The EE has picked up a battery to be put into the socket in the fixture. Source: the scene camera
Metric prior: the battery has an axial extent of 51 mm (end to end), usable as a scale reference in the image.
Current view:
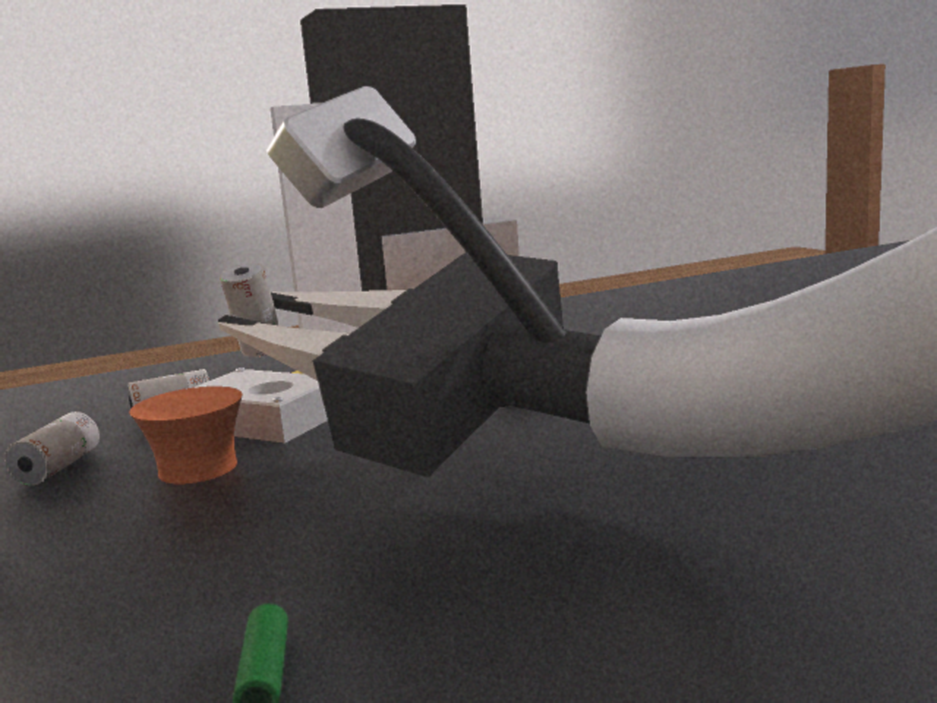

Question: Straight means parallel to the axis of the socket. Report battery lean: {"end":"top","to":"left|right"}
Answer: {"end":"top","to":"left"}
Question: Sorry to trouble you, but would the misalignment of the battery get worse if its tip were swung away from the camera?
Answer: Yes
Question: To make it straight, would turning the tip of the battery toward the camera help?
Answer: Yes
